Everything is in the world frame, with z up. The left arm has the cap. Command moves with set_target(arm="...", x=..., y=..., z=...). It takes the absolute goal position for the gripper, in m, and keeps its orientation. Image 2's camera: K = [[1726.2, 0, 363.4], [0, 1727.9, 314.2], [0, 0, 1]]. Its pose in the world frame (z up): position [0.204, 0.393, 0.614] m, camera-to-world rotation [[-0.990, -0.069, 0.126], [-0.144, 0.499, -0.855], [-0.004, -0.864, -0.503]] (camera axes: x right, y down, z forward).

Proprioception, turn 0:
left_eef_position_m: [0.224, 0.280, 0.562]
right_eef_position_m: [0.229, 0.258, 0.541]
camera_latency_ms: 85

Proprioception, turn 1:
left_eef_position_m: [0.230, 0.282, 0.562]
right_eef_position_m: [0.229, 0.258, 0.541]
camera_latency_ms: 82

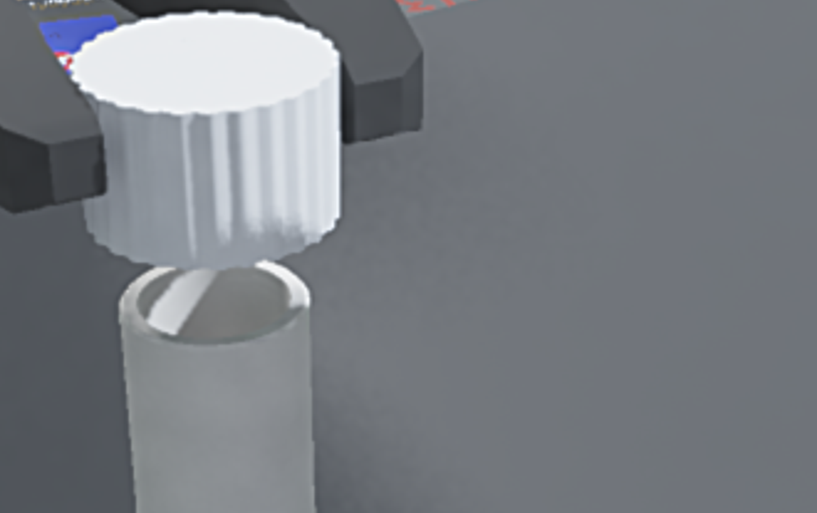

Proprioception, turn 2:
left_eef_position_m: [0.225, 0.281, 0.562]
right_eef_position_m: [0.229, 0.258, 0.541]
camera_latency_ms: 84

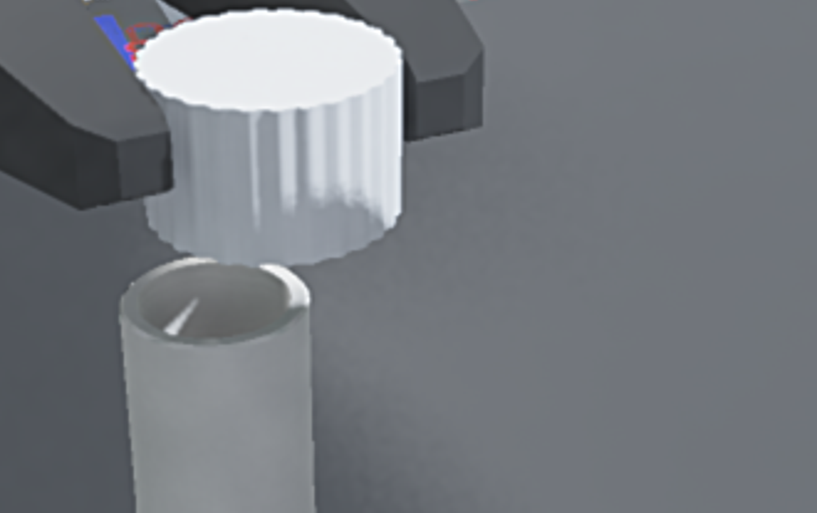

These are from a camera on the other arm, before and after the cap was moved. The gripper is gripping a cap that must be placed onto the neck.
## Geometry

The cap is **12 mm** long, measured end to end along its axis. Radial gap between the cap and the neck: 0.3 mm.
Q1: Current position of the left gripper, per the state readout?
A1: [0.225, 0.281, 0.562]
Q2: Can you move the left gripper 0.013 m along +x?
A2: set_target(arm="left", x=0.238, y=0.281, z=0.562)
